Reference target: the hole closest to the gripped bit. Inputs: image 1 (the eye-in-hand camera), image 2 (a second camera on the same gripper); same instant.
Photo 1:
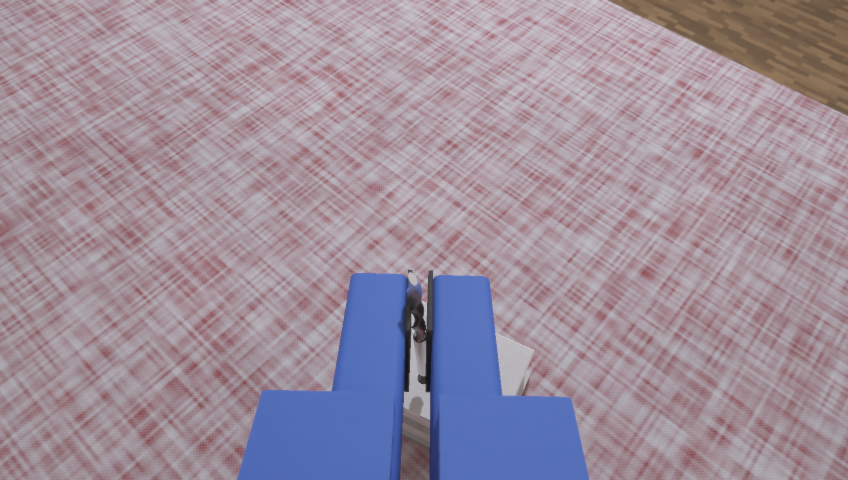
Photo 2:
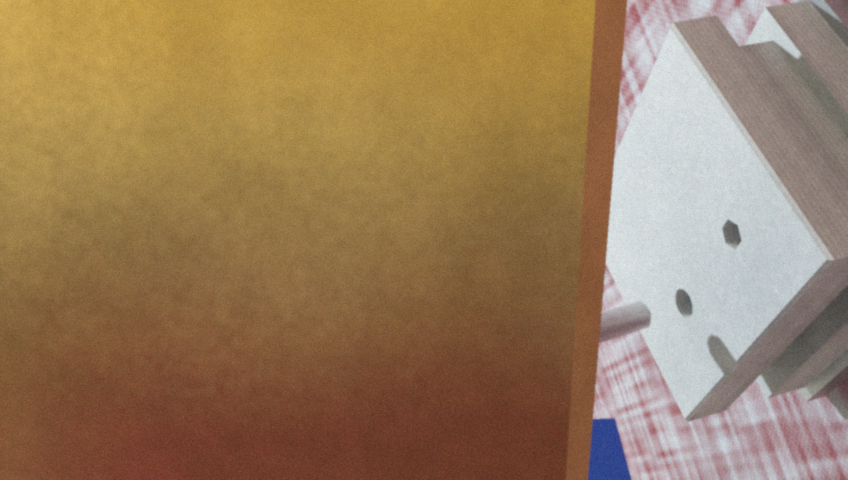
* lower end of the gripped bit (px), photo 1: (424, 370)
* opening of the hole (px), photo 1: (423, 378)
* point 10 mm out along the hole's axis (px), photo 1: (424, 364)
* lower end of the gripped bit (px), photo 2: (645, 313)
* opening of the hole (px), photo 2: (683, 303)
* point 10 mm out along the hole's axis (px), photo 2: (613, 321)
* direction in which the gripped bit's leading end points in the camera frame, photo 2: [0.94, -0.26, 0.21]
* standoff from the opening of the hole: 5.5 mm
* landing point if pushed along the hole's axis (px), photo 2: (683, 303)
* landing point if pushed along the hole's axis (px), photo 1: (423, 377)
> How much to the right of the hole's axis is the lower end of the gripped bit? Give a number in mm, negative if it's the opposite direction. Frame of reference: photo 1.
0.0
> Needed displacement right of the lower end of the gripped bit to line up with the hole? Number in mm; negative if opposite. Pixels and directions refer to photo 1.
0.0
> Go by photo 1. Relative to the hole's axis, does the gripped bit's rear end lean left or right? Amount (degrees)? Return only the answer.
3.8° left
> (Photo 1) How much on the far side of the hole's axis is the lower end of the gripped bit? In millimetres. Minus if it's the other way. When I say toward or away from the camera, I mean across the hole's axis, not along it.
0.0
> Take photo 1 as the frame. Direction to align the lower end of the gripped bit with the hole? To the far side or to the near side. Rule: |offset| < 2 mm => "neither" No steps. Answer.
neither
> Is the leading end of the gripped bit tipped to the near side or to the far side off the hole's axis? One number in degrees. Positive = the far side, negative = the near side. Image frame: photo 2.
-2.5
